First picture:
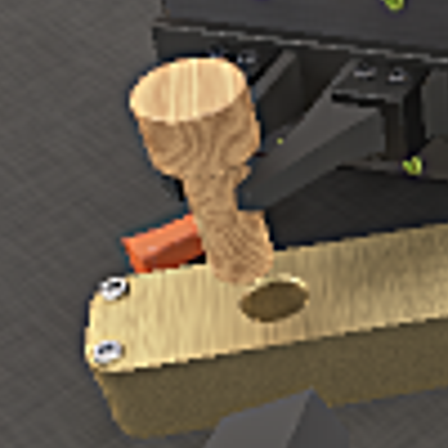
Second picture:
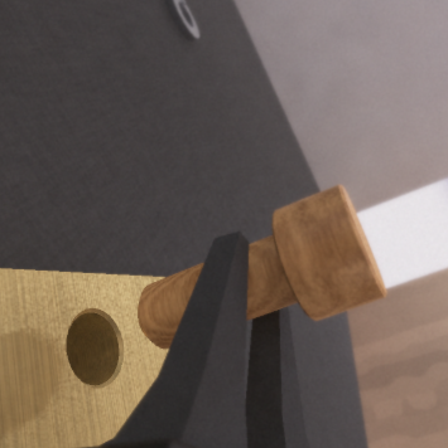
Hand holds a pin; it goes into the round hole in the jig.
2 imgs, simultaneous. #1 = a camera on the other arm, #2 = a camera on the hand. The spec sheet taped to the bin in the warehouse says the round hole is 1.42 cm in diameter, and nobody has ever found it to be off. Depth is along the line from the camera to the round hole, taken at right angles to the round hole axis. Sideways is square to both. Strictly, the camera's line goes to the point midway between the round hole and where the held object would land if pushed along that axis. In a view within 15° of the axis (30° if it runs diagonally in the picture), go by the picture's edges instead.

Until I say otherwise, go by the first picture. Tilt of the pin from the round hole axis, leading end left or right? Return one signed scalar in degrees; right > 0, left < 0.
-0.3
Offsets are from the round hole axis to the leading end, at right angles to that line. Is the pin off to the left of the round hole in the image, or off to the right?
It's off to the left.
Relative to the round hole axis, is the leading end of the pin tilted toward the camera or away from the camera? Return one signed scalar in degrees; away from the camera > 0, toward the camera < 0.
0.3
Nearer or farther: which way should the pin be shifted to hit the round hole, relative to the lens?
Farther
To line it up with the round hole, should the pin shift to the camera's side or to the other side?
the other side
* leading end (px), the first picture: (245, 270)
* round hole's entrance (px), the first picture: (274, 298)
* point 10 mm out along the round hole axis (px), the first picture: (264, 264)
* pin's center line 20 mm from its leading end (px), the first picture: (222, 196)
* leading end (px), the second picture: (152, 318)
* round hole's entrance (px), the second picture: (97, 346)
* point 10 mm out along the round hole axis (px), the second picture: (139, 331)
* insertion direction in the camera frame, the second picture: [-0.91, 0.38, 0.19]
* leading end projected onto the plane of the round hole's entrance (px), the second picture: (109, 334)
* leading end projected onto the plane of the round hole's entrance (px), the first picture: (257, 307)
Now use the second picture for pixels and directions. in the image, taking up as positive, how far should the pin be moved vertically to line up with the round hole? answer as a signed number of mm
-1.5 mm
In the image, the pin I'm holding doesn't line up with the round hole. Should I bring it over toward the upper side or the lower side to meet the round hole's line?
lower
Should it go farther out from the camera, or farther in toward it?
Farther in toward the camera, 4.1 mm.
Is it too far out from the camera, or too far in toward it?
Too far out from the camera, 4.1 mm.
